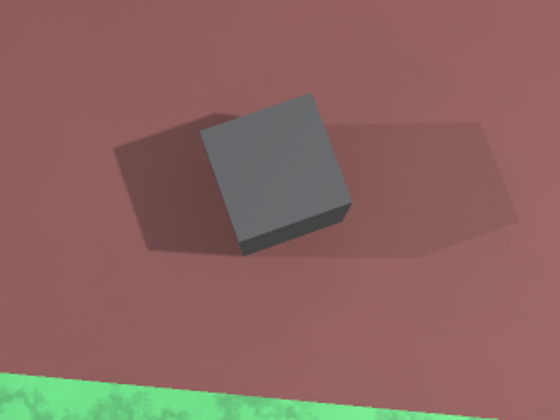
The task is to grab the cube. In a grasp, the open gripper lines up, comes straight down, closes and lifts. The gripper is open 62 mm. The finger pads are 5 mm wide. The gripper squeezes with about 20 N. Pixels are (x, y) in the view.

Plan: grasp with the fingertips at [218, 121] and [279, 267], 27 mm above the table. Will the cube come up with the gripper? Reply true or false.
true
